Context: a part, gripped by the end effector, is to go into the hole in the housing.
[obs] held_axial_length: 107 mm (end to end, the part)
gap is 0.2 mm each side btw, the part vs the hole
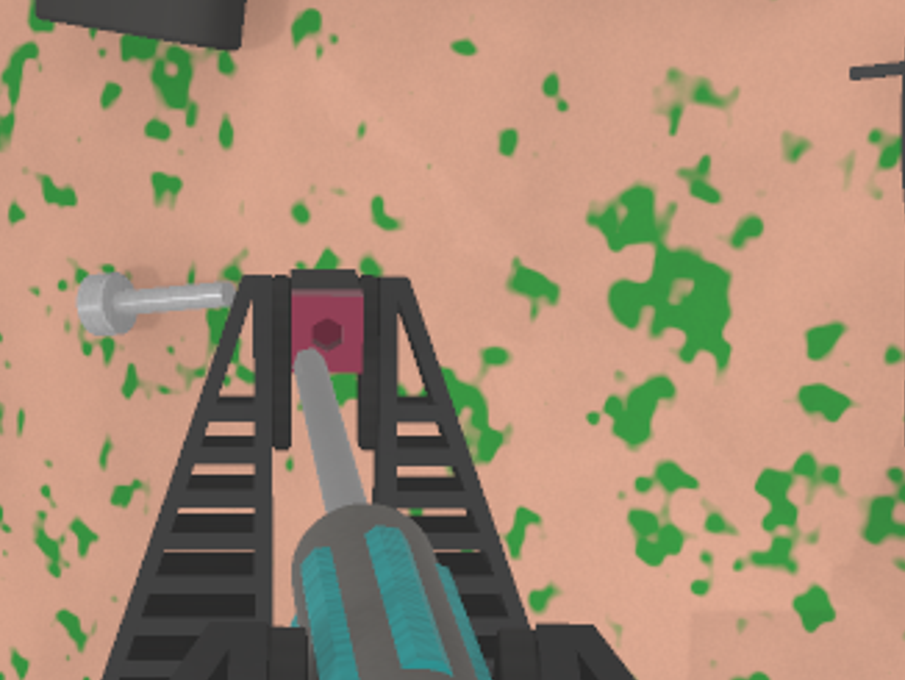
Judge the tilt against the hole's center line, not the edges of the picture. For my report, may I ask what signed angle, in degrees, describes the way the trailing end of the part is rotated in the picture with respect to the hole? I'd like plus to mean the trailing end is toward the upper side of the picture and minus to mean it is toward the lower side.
-2°

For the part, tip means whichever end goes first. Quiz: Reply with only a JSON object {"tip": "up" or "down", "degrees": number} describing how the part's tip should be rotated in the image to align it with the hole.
{"tip": "down", "degrees": 2}

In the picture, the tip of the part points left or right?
left

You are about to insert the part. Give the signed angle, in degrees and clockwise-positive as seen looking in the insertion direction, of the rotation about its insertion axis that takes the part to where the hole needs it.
-17°

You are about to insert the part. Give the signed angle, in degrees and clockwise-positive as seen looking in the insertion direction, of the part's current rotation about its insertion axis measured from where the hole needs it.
+17°

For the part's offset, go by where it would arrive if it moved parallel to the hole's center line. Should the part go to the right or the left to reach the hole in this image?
The right
